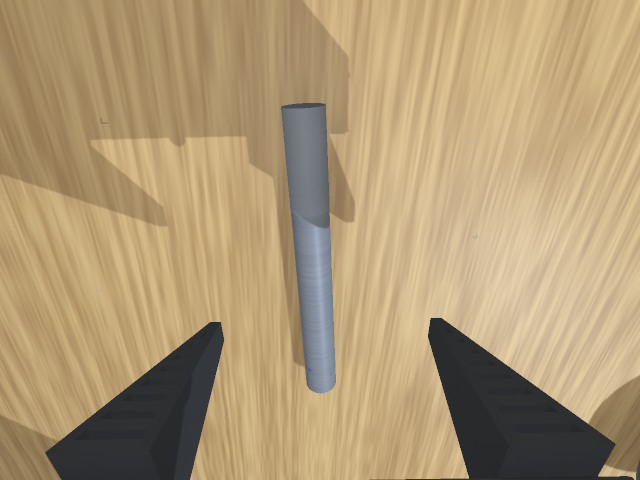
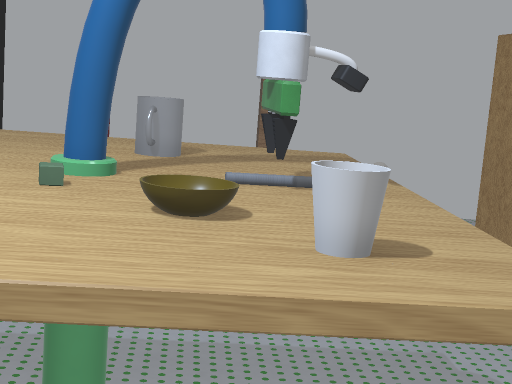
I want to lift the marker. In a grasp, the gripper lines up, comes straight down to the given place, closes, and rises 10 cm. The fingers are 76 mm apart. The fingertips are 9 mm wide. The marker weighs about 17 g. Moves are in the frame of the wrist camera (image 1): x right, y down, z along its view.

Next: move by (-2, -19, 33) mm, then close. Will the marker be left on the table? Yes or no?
No
